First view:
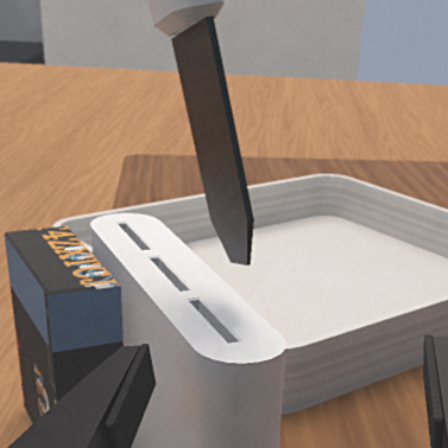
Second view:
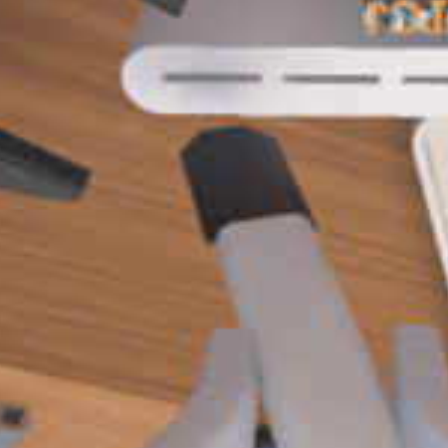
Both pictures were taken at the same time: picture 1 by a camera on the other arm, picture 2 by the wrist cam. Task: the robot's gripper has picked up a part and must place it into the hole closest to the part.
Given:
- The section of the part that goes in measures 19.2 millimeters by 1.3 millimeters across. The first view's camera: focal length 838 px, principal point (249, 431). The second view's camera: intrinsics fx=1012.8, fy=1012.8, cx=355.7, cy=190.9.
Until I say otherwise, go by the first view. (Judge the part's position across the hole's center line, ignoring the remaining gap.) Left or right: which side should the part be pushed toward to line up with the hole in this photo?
left
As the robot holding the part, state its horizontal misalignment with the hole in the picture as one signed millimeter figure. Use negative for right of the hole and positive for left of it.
-4.6 mm
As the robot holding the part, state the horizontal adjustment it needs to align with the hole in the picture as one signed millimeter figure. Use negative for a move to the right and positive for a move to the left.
+4.6 mm
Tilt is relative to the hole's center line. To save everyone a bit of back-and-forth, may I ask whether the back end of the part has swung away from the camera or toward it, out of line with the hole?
Away
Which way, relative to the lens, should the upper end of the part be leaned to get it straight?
Toward the lens
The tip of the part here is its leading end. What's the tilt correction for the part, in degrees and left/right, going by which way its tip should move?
14° left
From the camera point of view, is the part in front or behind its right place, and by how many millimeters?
Behind, 4.6 mm
